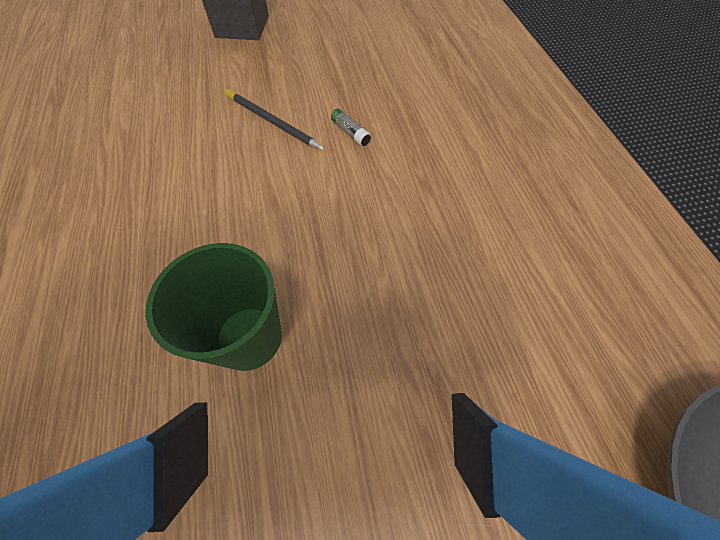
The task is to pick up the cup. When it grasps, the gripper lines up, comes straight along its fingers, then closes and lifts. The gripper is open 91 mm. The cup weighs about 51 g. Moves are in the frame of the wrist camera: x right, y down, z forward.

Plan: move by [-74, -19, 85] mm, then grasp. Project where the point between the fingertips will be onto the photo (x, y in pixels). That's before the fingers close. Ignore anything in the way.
[221, 338]

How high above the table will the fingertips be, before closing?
49 mm

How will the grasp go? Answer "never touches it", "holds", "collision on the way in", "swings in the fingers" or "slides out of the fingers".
holds
